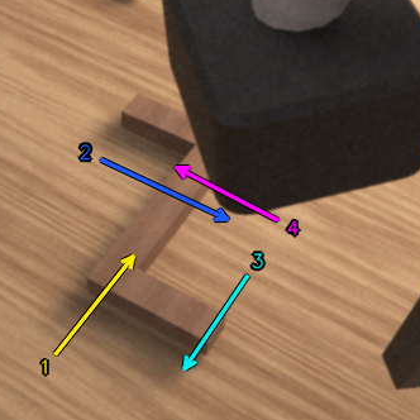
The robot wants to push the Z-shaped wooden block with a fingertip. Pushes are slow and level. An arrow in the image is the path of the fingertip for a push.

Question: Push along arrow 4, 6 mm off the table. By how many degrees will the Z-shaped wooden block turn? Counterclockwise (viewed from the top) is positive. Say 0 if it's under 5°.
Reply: 18
